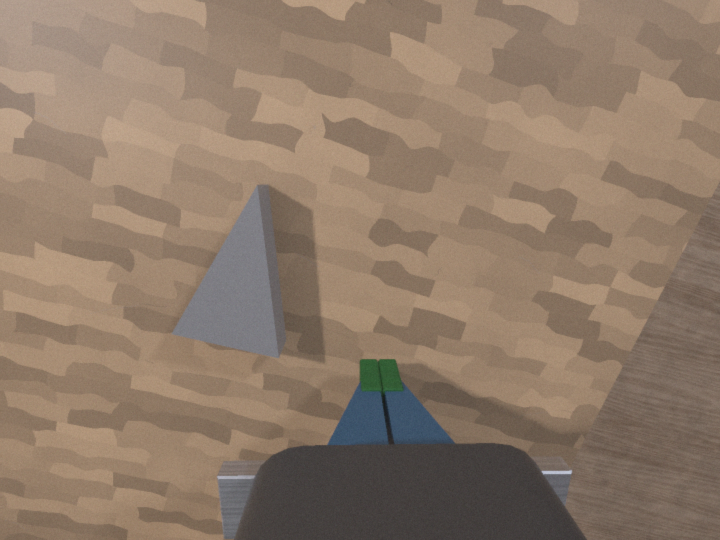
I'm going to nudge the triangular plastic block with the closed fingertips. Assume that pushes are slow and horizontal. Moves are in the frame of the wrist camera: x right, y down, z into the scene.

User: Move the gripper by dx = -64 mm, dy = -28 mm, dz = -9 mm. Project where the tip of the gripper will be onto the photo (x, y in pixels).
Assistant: (226, 315)

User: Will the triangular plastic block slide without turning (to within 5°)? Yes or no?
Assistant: No
